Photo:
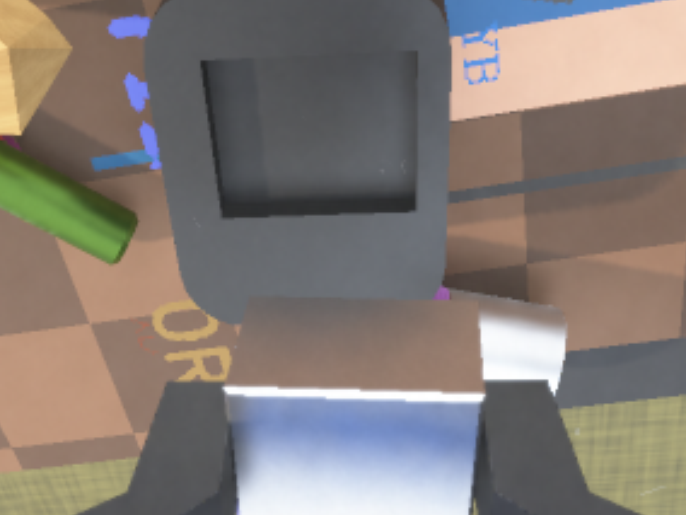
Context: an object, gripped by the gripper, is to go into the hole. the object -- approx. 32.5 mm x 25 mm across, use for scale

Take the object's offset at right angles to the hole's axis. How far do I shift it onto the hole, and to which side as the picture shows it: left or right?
10.1 mm to the left

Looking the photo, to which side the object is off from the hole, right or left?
Right

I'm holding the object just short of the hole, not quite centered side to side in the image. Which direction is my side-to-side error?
Rightward.

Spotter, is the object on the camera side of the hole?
No

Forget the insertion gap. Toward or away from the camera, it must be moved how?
Toward the camera

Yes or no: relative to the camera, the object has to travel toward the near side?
Yes

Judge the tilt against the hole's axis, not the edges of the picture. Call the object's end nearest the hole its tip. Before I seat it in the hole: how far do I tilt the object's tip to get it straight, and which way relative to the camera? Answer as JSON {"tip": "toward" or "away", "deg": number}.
{"tip": "toward", "deg": 3}

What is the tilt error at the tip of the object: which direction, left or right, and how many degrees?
Right, 3°

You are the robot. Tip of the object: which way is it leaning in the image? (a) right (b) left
a

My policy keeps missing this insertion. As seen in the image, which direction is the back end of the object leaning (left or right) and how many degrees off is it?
Left, 3 degrees

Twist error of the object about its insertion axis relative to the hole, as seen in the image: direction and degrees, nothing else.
clockwise 2°

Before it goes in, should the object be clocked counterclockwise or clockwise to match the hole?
counterclockwise
